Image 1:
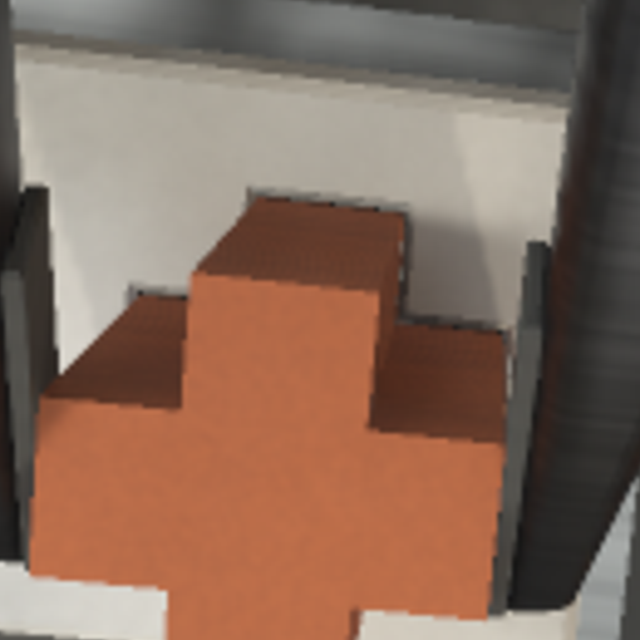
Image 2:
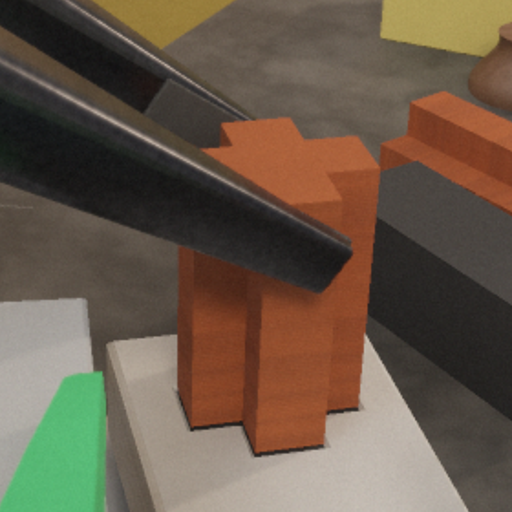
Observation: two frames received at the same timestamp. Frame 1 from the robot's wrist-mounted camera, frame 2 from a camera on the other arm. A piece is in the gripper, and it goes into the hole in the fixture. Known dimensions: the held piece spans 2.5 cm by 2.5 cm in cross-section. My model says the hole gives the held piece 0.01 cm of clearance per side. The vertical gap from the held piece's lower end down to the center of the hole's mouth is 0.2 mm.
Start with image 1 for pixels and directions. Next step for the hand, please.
It's lined up and straight, so push it straight in.
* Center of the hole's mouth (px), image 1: (314, 385)
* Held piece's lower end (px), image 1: (316, 385)
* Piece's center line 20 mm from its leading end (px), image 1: (293, 442)
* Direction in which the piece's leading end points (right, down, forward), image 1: [-0.06, -0.25, 0.97]
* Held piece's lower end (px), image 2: (266, 396)
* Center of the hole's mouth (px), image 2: (267, 397)
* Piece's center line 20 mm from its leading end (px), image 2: (272, 280)
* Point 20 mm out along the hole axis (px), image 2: (273, 281)
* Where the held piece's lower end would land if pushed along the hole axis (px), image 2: (266, 397)
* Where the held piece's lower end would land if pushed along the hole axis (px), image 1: (316, 385)
